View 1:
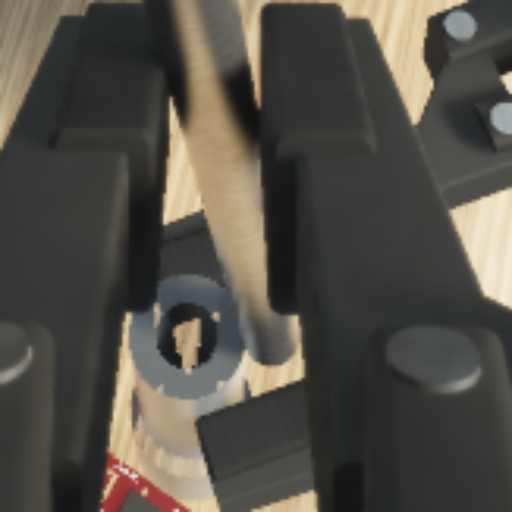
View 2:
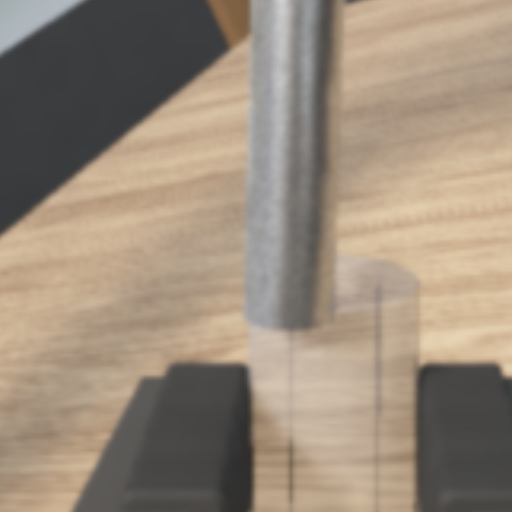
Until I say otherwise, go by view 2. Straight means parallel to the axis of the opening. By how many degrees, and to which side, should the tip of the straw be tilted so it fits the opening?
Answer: 2° to the right
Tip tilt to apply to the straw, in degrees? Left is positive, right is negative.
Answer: -2°
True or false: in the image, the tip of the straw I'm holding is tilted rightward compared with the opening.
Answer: False
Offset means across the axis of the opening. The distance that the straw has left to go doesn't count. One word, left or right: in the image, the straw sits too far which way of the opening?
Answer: left
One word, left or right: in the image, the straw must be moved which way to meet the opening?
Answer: right
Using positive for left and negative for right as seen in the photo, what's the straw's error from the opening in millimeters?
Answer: +4 mm
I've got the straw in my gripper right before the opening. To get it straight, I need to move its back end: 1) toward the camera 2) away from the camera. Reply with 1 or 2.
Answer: 1
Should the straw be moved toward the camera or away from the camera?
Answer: away from the camera
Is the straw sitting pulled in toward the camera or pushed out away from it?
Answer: Pulled in toward the camera, 10 mm.
